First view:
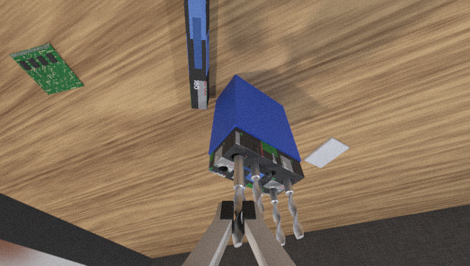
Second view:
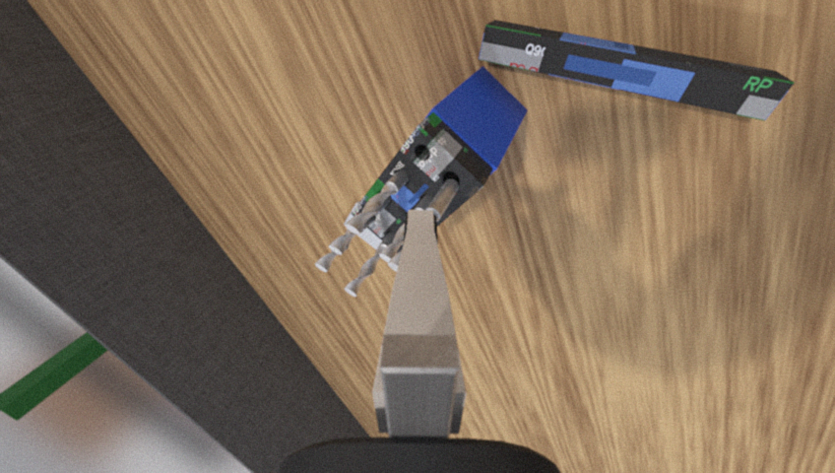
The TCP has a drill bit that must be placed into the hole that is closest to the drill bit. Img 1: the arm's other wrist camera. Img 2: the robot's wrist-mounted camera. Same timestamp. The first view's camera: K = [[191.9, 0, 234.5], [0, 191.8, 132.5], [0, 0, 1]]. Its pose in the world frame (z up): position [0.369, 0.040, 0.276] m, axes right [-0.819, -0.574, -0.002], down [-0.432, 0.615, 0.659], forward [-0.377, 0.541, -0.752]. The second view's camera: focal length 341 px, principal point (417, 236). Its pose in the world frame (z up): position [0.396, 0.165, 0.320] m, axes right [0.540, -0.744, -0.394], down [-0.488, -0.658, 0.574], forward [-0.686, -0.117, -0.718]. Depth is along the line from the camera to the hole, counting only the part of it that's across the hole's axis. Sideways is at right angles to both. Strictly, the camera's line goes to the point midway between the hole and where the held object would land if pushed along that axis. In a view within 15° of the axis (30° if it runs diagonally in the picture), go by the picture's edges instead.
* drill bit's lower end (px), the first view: (238, 157)
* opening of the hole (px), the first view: (236, 157)
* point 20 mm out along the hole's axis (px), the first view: (236, 175)
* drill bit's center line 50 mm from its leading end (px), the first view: (238, 209)
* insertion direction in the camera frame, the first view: [0.00, -0.66, 0.75]
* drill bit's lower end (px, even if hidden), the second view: (452, 185)
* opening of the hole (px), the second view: (450, 180)
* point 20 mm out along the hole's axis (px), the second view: (437, 197)
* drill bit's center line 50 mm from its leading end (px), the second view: (418, 235)
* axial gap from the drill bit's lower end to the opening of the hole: 1.2 mm
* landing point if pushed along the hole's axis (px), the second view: (452, 184)
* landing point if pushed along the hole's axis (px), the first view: (238, 156)

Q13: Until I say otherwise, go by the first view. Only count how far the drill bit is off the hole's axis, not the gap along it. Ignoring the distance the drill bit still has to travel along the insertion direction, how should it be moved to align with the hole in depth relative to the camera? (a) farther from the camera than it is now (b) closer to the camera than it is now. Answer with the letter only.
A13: a

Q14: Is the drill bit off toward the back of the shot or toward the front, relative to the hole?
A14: Toward the front

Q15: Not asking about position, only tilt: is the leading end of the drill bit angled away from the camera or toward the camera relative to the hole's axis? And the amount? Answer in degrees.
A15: away, 1°

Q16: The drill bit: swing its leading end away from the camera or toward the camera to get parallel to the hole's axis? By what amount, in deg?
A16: toward, 1°

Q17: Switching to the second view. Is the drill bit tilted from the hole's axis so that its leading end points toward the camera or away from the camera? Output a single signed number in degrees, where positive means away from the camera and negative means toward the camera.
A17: +1
